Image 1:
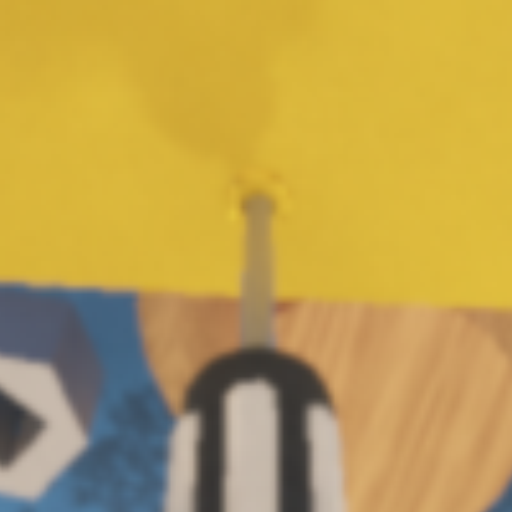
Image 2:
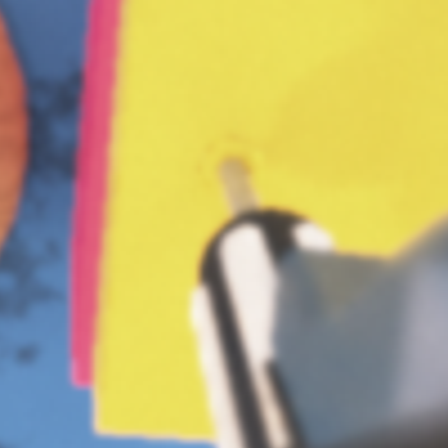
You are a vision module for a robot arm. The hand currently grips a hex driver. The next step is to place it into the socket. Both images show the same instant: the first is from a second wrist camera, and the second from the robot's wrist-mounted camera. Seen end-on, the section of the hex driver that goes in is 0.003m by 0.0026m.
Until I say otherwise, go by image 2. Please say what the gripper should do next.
Tilt the hex driver's back end 3 degrees toward the top of the picture, pivoting on its leading end. Then push it straight in.
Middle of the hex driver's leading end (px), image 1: x=258, y=205
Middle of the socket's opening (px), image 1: x=257, y=204
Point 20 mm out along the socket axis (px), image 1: x=245, y=290
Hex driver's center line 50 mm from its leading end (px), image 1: x=257, y=466
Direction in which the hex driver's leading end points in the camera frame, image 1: [-0.04, -0.29, 0.96]
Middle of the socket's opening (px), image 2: x=232, y=170
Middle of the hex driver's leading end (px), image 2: x=232, y=171
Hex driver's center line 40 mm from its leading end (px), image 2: x=267, y=272
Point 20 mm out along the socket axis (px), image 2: x=249, y=204
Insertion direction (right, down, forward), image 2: [-0.02, -0.10, 0.99]
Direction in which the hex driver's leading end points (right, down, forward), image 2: [-0.02, -0.16, 0.99]
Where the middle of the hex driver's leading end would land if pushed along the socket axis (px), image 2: x=231, y=171
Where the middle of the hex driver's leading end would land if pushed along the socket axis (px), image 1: x=258, y=204
